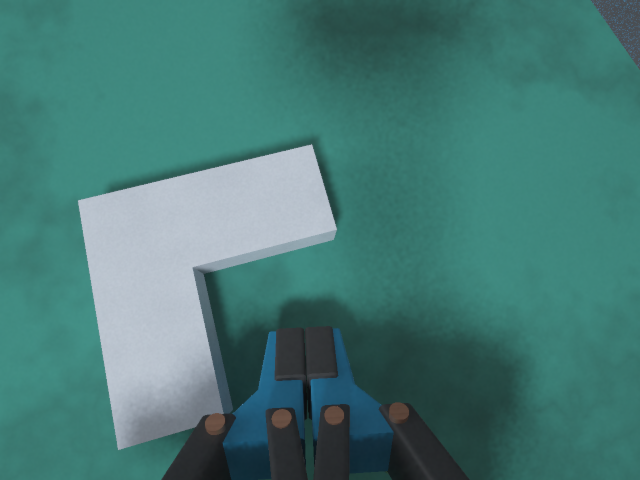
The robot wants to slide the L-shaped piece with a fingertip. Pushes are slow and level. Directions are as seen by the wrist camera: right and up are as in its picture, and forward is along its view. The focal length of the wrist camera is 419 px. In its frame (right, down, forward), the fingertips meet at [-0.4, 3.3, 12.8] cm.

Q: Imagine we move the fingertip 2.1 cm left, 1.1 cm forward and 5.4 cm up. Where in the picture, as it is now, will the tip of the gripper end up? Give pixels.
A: [244, 177]

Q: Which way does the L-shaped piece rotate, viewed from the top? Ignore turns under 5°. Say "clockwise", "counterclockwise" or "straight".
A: counterclockwise

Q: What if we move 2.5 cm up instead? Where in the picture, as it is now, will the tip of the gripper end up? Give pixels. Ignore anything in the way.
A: [304, 268]

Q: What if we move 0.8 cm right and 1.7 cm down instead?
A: [331, 404]

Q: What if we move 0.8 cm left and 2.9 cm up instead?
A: [277, 252]

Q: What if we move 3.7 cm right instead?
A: [425, 349]
